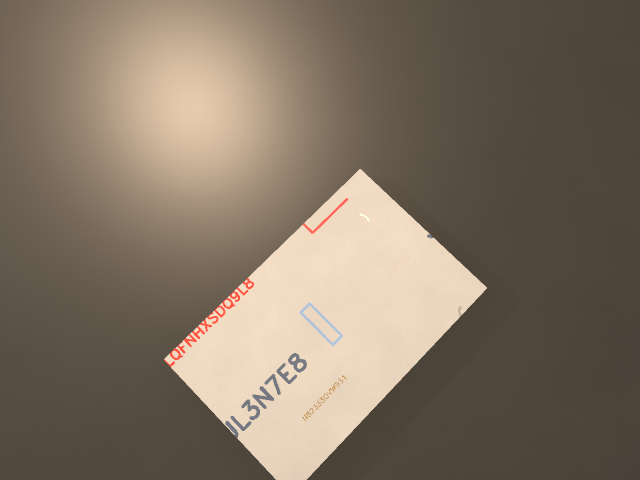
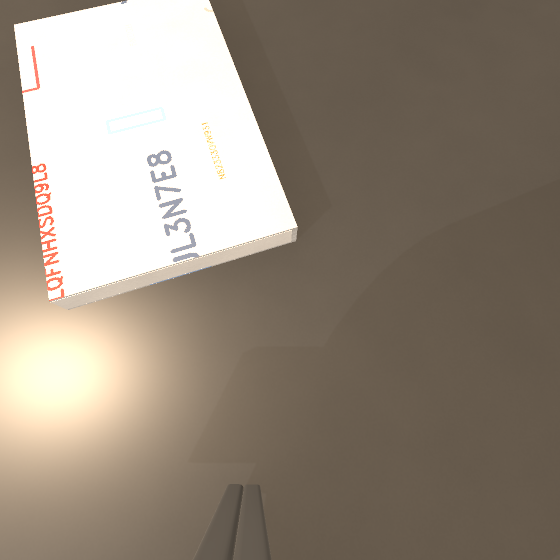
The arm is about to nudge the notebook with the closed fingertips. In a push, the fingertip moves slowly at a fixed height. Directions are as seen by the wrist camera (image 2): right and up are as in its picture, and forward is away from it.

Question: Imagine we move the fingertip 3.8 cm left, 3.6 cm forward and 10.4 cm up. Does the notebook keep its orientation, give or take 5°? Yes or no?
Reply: Yes
